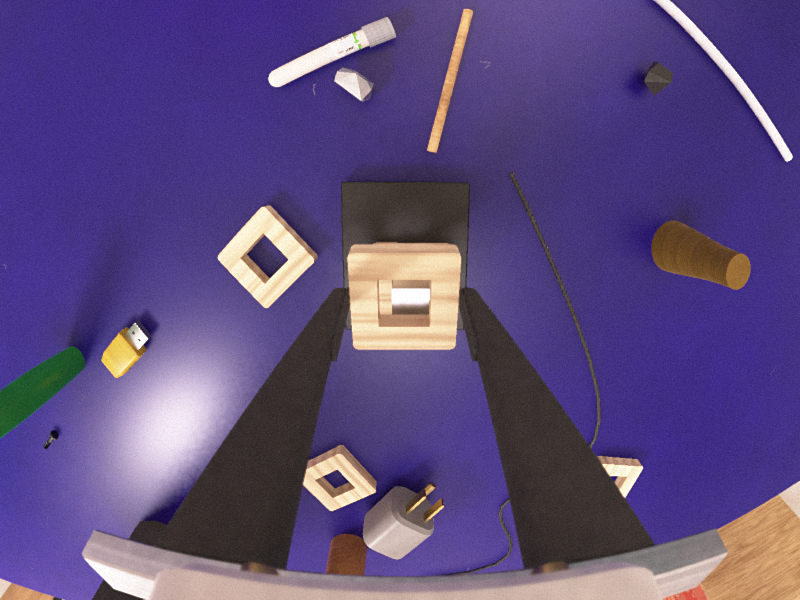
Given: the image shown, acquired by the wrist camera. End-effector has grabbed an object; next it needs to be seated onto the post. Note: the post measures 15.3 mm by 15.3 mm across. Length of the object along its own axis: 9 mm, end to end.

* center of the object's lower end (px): [404, 292]
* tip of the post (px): [413, 309]
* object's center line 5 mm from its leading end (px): [404, 299]
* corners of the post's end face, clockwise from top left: [391, 288], [434, 289], [433, 329], [392, 328]
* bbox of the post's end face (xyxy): [391, 288, 434, 329]
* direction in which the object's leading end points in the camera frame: [-0.01, -0.45, 0.89]
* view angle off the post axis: 19°
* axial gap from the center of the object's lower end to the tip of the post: 6.4 mm
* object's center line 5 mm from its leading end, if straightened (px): [404, 296]
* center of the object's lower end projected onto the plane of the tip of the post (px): [404, 287]
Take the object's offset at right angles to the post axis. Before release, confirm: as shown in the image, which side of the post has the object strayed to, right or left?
Left
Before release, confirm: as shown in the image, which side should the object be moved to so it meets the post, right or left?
Right
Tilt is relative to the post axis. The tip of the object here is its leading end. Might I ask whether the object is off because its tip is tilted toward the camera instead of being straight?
Yes
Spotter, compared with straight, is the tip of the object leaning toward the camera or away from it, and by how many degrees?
Toward the camera, 9°
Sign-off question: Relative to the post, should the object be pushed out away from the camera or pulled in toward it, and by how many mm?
Out away from the camera, 8.3 mm
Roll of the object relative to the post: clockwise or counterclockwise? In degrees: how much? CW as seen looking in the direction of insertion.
0°
